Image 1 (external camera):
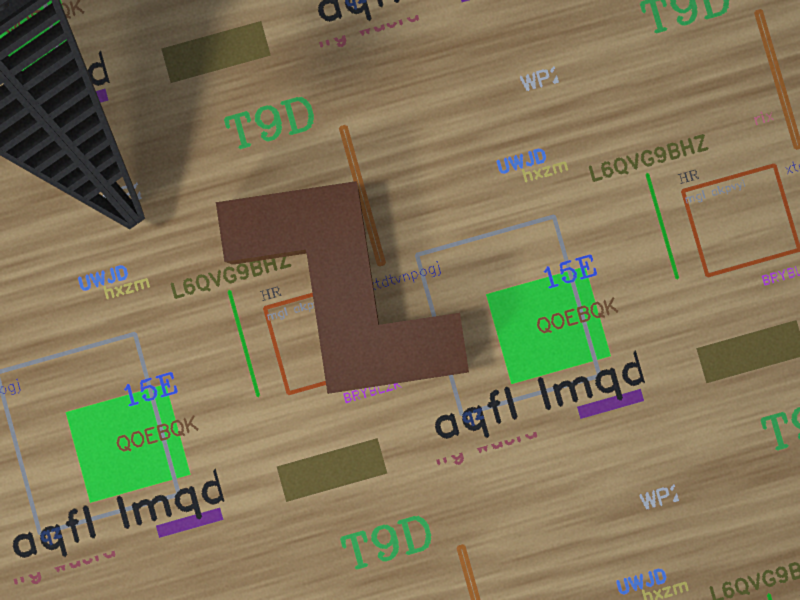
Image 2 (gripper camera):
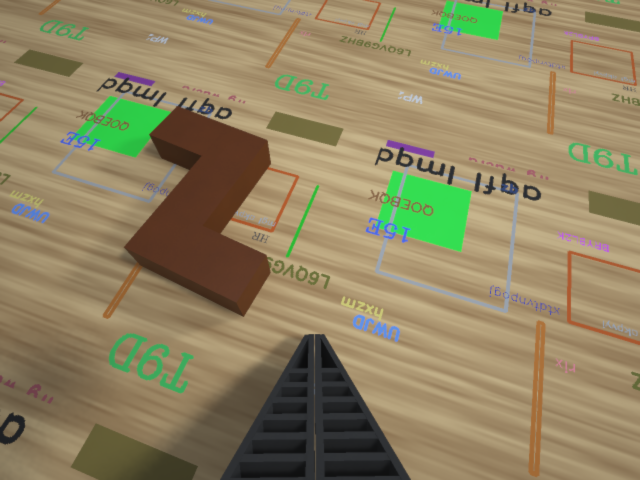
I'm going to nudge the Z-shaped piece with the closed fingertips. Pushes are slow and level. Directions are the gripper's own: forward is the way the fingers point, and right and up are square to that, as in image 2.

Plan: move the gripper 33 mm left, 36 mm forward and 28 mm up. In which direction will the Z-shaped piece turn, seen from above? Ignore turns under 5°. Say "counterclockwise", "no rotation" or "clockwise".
no rotation

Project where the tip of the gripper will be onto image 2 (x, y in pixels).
[249, 257]

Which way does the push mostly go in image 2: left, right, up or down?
up

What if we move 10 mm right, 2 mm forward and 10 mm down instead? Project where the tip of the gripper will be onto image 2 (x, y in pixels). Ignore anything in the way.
[335, 362]

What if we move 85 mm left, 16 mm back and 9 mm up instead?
[99, 358]
